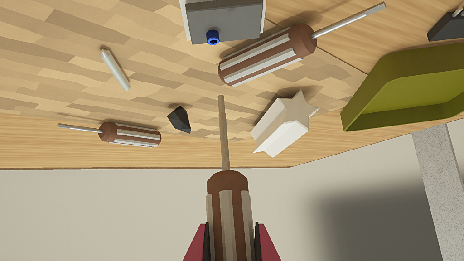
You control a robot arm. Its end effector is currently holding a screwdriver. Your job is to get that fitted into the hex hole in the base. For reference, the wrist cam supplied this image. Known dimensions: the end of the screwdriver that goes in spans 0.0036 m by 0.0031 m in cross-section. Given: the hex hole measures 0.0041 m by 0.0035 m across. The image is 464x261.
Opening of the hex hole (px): (213, 41)
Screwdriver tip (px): (220, 96)
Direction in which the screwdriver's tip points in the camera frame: [-0.08, -0.91, 0.41]
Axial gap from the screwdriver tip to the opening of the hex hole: 0.0329 m
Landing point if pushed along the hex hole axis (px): (214, 42)
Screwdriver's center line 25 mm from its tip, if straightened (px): (226, 142)
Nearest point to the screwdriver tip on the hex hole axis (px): (219, 95)
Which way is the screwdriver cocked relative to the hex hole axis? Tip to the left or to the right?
Right
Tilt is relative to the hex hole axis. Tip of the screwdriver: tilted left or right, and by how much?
Right by 2.2°
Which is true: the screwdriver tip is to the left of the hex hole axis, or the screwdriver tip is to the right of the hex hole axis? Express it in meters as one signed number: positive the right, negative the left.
0.0005
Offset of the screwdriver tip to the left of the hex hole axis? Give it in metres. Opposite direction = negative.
-0.0005
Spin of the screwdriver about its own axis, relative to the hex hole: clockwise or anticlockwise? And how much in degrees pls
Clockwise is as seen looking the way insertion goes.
Can't tell exactly from this view: somewhere between 28.0° clockwise and 30.0° anticlockwise. I'd look again from closer, or from another side.
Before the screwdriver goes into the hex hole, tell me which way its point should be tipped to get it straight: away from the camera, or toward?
Toward
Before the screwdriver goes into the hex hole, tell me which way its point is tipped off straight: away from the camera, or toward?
Away
